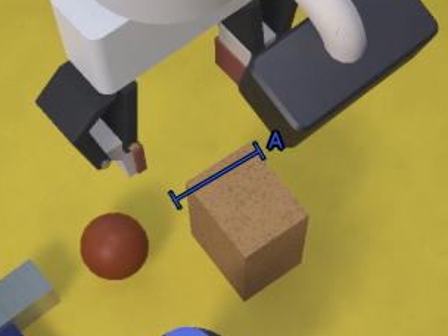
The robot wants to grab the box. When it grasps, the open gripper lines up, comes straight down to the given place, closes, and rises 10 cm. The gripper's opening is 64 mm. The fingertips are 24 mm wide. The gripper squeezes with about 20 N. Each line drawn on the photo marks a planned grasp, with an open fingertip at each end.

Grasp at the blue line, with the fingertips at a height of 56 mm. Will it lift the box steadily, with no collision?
Yes
